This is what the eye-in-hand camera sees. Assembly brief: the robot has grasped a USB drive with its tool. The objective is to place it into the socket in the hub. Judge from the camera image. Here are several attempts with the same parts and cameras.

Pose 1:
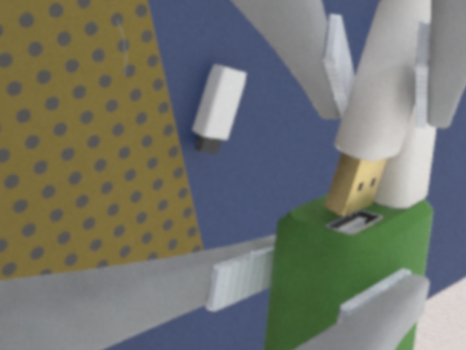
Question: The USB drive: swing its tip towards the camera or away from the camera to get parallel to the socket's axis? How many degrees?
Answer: towards, 2°
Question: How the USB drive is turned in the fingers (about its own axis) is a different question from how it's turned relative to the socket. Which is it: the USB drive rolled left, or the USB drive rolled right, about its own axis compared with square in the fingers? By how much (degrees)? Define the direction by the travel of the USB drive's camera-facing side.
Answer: left, 22°
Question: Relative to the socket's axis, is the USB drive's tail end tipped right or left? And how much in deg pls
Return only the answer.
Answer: right, 11°
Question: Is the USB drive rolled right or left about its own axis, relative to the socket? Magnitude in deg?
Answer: 0°
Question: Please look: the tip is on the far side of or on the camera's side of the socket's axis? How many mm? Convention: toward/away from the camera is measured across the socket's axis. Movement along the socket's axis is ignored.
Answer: far side, 1.0 mm
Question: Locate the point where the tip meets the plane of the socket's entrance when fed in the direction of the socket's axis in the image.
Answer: (346, 218)
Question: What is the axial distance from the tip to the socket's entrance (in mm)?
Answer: 2.5 mm

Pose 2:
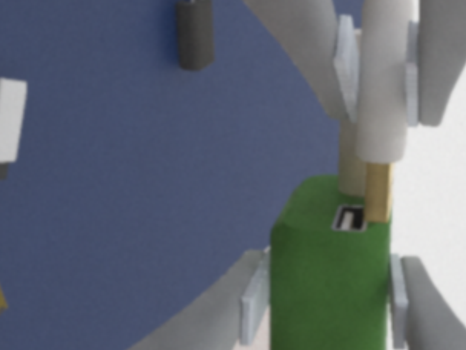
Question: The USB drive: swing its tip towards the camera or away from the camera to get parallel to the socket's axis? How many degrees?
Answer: 0°
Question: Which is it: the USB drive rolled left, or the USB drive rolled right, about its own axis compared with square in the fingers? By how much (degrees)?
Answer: 0°
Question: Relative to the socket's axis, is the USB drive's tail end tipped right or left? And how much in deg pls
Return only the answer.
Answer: right, 1°
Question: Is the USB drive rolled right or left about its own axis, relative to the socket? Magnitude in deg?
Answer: left, 2°
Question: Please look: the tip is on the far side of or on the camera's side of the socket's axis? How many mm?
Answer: far side, 3.1 mm
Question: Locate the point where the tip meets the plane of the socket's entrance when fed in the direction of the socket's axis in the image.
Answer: (378, 213)
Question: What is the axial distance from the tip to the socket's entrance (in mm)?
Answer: 0.2 mm

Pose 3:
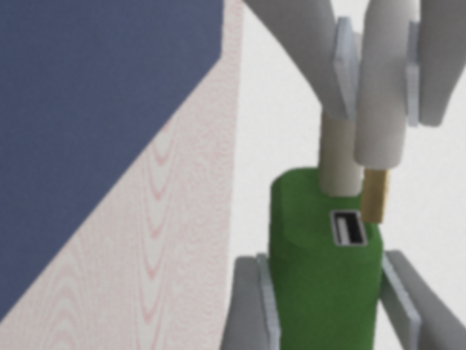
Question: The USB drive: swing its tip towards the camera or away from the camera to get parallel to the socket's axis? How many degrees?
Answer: away, 1°
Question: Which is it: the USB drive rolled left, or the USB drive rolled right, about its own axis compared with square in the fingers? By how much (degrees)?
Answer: 0°
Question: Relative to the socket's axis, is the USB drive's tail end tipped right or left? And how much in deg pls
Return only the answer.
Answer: 0°
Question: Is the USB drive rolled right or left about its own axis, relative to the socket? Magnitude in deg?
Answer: left, 15°
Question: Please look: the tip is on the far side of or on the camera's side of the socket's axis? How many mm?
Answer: far side, 0.8 mm
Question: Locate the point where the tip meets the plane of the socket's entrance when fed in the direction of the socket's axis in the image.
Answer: (372, 227)
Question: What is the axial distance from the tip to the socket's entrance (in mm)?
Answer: 4.0 mm

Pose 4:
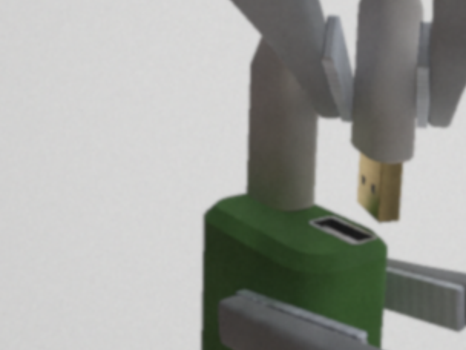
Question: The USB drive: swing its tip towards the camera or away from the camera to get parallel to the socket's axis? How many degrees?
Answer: 0°
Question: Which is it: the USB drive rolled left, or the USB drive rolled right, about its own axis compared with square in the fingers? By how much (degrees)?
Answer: right, 27°
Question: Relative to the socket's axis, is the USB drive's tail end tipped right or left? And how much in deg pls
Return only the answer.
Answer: 0°
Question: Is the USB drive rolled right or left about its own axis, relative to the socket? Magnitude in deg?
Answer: left, 22°
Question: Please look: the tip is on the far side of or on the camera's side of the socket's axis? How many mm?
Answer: far side, 6.0 mm
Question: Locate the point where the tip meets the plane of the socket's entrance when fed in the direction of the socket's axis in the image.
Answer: (376, 220)
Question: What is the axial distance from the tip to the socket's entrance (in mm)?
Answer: 1.7 mm

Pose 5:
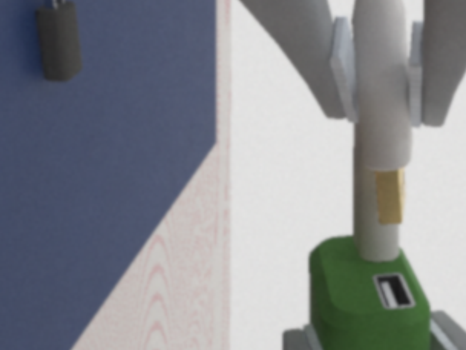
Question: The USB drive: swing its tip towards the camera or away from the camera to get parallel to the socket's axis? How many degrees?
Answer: towards, 5°
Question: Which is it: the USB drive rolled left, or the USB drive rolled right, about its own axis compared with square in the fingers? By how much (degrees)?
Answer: 0°
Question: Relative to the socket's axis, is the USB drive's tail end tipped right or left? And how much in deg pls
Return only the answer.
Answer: left, 5°
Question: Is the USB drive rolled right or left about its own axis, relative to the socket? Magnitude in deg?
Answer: left, 16°
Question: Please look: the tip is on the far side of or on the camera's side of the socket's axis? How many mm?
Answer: far side, 1.5 mm
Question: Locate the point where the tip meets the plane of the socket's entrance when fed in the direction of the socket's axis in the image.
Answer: (391, 286)
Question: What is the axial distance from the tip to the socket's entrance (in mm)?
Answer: 16.5 mm

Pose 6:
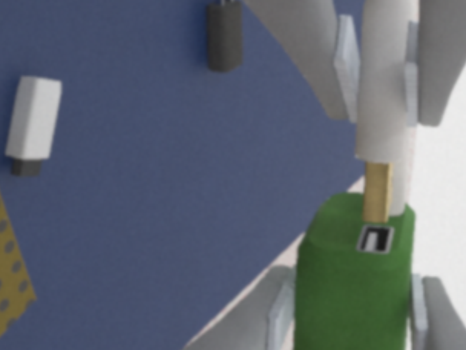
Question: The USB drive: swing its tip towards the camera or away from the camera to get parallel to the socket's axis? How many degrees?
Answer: 0°
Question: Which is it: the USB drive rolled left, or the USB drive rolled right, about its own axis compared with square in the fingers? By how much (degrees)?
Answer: 0°
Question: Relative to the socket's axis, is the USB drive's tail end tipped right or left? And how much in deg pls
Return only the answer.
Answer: 0°
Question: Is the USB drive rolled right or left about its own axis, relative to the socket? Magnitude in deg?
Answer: 0°
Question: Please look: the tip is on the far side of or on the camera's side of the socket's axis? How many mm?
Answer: 0.0 mm
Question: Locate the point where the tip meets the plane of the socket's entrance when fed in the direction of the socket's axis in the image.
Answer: (375, 238)
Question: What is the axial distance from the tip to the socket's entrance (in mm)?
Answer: 5.4 mm

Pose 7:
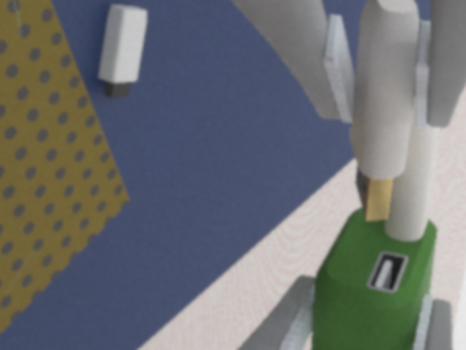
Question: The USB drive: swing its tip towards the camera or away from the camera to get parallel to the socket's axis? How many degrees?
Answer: towards, 11°
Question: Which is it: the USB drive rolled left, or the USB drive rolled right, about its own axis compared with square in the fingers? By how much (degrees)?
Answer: right, 18°
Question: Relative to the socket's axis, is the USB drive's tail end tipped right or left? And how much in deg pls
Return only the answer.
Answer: right, 2°
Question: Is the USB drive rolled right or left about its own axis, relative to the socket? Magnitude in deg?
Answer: right, 27°
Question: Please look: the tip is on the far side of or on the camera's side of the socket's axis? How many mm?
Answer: far side, 1.1 mm
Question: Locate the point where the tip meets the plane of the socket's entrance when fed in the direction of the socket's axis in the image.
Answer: (365, 266)
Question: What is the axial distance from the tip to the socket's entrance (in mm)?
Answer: 15.7 mm

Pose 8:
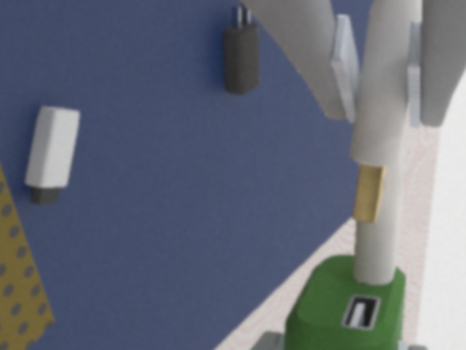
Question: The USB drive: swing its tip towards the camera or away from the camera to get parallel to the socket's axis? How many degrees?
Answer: towards, 4°
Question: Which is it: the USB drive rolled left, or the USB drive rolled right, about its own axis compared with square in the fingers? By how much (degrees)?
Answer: 0°
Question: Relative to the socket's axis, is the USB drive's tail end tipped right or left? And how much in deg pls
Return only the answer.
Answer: right, 5°
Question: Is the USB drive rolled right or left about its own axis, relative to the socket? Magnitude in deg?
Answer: right, 2°
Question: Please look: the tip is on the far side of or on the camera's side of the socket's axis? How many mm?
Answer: 0.0 mm
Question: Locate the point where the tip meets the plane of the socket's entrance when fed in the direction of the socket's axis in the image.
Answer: (361, 311)
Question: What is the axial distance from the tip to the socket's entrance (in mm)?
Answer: 21.4 mm
